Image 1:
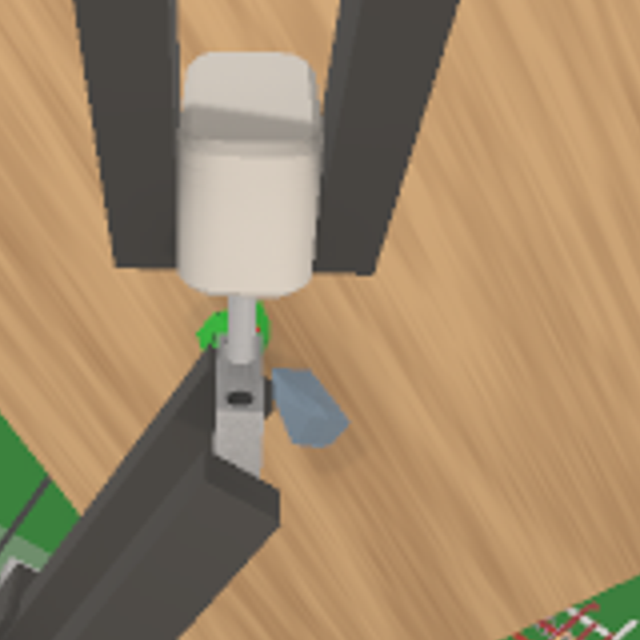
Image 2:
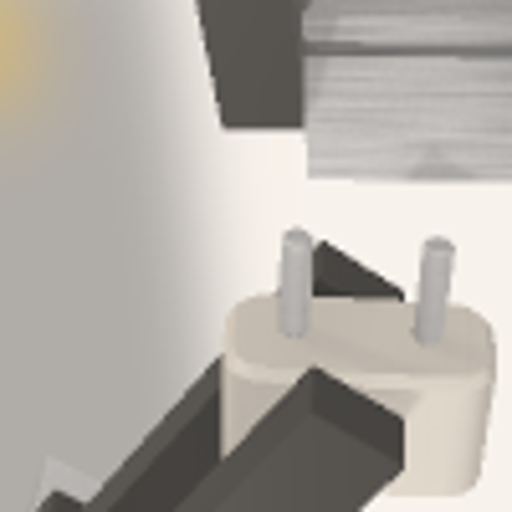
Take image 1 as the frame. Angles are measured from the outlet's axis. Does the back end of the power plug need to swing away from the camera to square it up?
Yes
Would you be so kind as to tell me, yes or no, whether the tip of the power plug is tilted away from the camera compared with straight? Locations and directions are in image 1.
Yes
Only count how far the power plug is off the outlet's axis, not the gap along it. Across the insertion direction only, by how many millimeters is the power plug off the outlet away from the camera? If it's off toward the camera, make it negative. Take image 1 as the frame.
-5.8 mm
